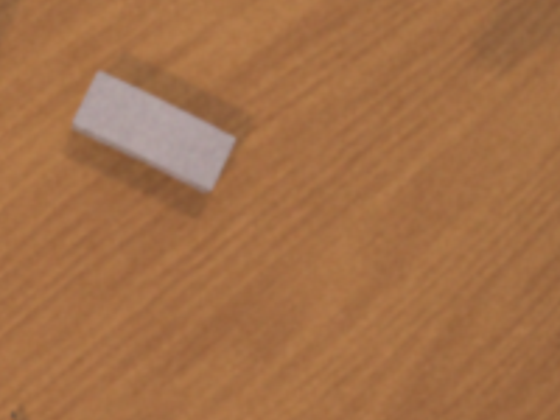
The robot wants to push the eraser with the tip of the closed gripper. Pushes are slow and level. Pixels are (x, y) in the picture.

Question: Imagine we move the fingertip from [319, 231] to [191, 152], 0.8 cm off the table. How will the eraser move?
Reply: It slides along with almost no turn.
